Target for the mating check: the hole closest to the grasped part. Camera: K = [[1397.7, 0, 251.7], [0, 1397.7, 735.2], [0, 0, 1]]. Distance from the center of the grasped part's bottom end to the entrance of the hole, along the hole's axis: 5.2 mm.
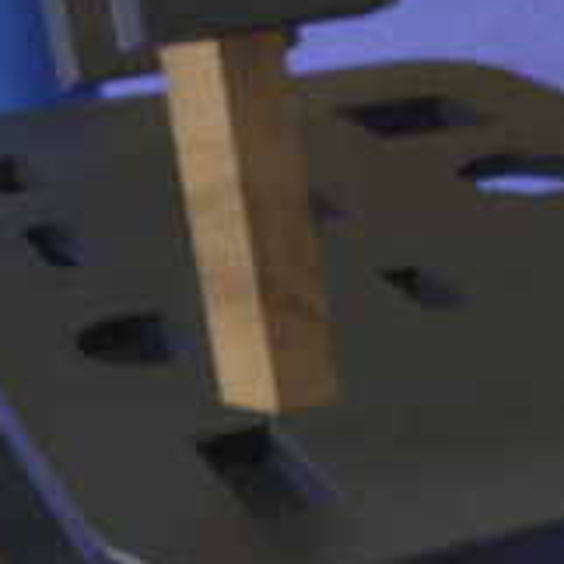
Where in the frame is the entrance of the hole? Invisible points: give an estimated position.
(263, 467)

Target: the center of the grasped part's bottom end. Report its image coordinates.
(279, 404)

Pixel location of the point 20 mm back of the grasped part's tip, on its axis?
(243, 189)

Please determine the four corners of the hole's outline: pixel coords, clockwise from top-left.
(192, 439), (268, 424), (340, 496), (257, 515)

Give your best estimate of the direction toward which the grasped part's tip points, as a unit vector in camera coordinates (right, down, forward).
[0.18, 0.92, 0.35]

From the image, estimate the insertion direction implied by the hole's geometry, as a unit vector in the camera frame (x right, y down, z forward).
[0.03, 0.79, 0.61]

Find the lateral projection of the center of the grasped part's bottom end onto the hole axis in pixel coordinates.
(261, 418)

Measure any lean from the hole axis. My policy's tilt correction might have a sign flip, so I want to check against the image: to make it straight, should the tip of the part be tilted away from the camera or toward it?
The tip should be tilted away from the camera.

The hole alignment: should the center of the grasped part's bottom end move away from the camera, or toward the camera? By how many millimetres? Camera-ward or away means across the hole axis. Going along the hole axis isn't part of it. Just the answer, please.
toward, 3.0 mm

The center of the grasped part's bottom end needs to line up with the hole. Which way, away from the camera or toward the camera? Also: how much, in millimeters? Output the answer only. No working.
toward, 3.0 mm

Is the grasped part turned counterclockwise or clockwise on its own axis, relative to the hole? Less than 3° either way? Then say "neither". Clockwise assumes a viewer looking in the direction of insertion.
neither

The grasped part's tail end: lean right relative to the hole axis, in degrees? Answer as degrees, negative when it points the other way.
-8.3

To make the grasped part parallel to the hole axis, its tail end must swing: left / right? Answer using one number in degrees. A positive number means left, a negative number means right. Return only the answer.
-8.3

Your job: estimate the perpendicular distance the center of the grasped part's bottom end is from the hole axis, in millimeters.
3.5 mm
